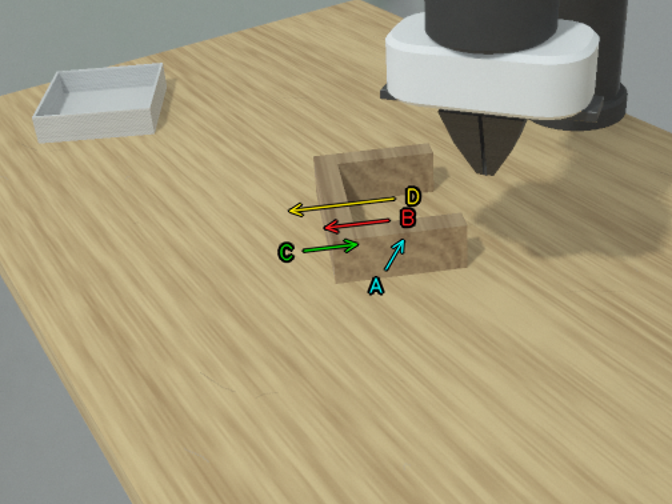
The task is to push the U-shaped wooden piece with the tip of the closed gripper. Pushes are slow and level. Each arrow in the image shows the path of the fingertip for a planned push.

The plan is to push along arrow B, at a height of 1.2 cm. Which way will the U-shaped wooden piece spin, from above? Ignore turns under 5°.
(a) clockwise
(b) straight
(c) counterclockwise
a
